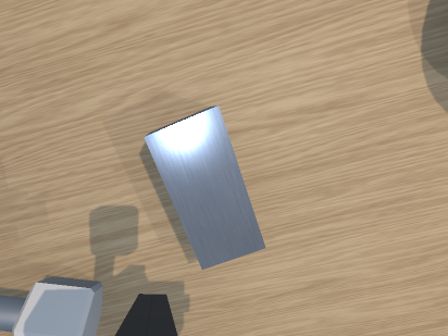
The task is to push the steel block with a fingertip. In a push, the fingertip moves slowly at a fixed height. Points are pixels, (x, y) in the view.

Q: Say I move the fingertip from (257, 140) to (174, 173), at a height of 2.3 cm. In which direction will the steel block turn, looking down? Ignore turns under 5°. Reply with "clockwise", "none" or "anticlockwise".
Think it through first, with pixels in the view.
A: In the view, it goes mostly left.
The center of mass is at (206, 188).
The push's line passes above the center of mass.
Pushing left, above the center of mass, turns it counterclockwise.
Answer: anticlockwise
